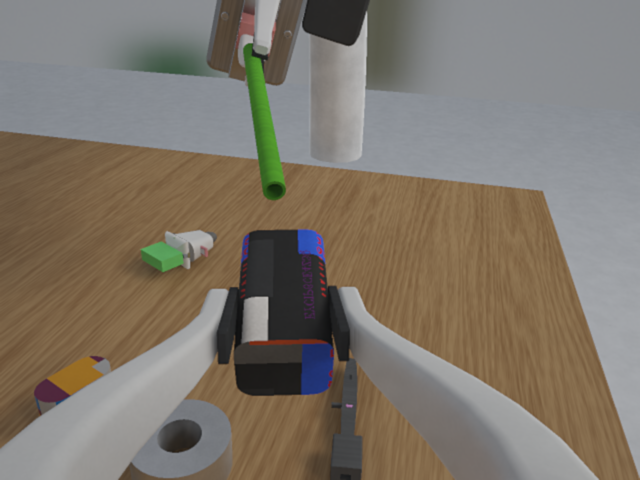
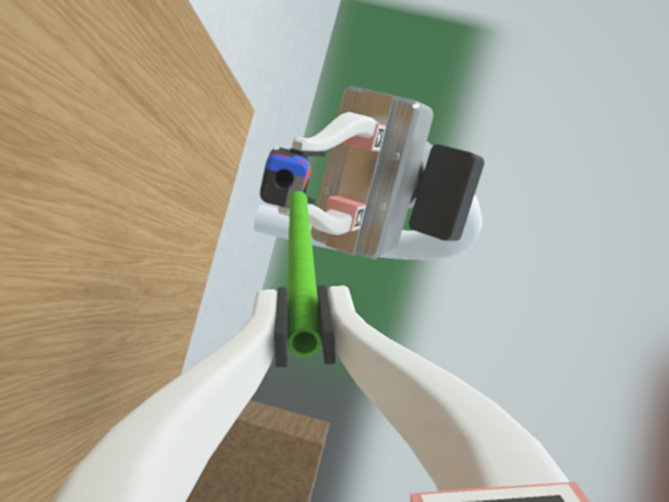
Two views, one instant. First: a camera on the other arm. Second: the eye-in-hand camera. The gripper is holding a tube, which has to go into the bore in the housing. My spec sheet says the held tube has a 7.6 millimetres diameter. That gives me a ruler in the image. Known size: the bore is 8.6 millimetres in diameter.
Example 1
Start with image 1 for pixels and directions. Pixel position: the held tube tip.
[274, 190]
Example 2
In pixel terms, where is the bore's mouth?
[289, 254]
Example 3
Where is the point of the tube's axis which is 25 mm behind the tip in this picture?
[267, 150]
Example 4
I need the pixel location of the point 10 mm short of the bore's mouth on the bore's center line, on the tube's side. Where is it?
[288, 233]
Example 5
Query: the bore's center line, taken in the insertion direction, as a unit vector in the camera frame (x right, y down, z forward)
[0.06, 0.63, -0.78]
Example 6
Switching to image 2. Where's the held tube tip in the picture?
[298, 200]
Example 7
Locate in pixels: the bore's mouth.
[284, 178]
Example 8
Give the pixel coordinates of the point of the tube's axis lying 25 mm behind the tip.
[298, 218]
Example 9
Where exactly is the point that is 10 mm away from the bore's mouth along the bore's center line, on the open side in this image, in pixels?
[283, 181]
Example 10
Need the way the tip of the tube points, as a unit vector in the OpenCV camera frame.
[-0.07, -0.36, 0.93]
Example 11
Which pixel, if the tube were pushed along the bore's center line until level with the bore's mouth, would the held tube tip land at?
[297, 191]
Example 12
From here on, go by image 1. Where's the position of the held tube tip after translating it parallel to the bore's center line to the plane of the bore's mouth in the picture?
[273, 235]
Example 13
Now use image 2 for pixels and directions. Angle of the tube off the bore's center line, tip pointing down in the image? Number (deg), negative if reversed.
-6
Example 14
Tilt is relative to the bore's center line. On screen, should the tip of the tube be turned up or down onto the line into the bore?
down
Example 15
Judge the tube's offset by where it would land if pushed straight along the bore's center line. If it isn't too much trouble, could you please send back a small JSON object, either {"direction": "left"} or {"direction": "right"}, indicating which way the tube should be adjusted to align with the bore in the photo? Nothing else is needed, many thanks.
{"direction": "left"}
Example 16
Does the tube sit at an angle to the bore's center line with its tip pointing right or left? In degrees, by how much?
0°
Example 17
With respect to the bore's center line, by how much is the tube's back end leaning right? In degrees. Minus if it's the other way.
0
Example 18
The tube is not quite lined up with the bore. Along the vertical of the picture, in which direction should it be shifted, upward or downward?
Upward
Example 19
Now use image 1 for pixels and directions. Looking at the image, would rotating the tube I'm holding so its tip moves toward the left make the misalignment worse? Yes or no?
No
